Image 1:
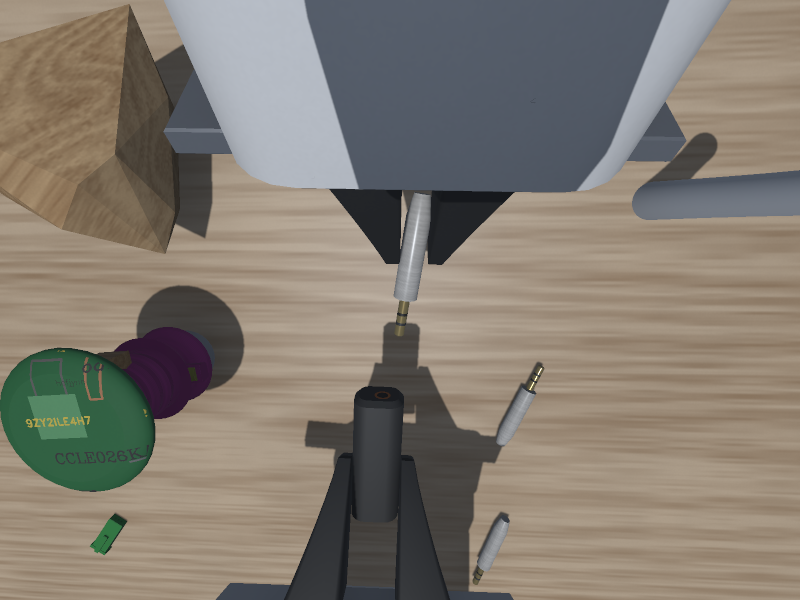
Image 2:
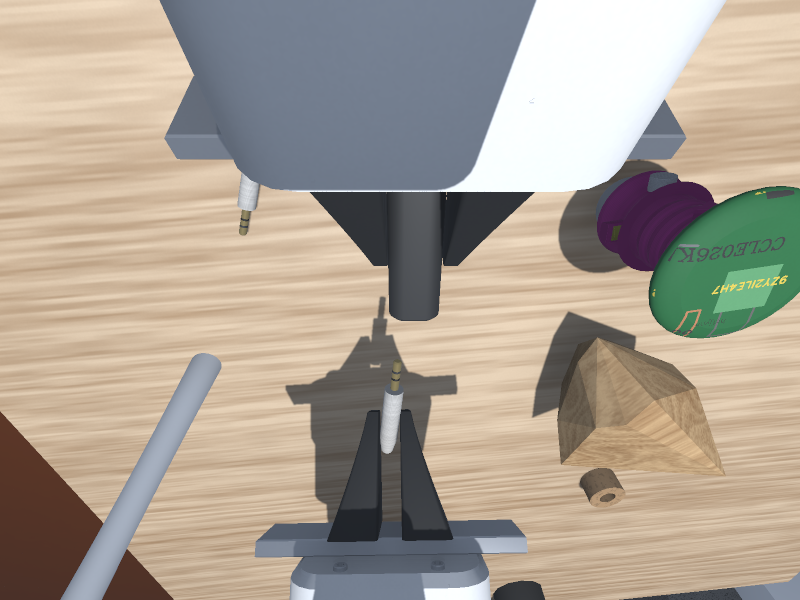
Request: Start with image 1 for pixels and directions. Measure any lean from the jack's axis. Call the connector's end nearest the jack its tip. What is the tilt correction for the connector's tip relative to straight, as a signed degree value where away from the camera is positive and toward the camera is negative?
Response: -7°
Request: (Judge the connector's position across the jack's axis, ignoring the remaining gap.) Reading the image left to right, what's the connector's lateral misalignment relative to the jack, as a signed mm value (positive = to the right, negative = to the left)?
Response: +4.7 mm
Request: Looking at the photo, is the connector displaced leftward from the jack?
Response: No
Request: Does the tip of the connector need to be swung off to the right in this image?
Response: Yes.
